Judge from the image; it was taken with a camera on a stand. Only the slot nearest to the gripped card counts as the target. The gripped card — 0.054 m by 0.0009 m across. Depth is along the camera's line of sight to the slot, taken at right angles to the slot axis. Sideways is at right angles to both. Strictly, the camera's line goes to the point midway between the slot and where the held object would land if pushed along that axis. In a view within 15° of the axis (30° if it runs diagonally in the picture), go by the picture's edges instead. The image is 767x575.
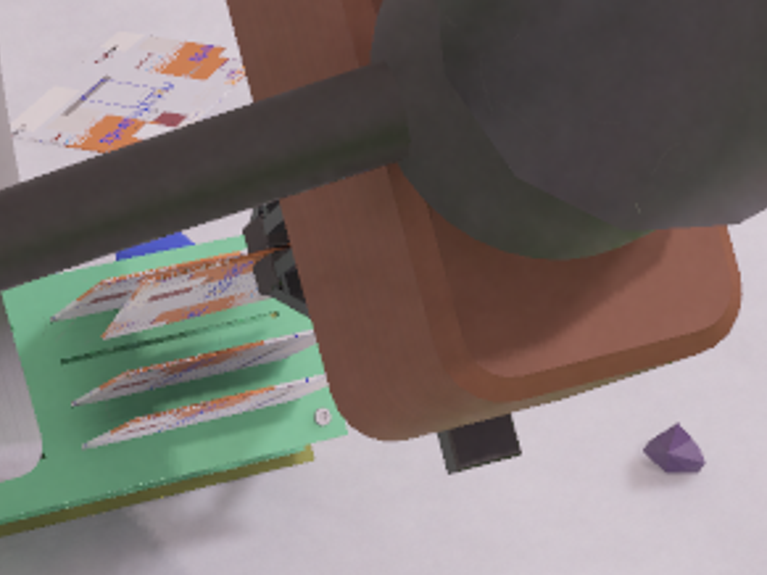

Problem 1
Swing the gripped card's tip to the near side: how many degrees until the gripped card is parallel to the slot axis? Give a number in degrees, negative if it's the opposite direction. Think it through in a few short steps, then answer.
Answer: If it were straight, the gripped card would be seen about 18° from end-on
It's seen about 11° from end-on
Its back end leans 18 - 11 = 7° to the near side, so its tip points to the far side
Final answer: 7
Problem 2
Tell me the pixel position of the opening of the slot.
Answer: (171, 337)
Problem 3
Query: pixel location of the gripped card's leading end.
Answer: (221, 308)
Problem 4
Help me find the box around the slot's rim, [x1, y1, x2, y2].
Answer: [63, 311, 275, 364]
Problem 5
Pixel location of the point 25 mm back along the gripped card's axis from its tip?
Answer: (237, 292)
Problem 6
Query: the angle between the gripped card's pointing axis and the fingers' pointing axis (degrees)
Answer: 6
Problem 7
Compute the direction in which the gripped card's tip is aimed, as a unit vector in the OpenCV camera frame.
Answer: [-0.20, 0.11, 0.97]
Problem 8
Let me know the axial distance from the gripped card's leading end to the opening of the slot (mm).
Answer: 42.7
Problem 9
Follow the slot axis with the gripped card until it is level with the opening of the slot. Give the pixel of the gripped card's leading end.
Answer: (171, 337)
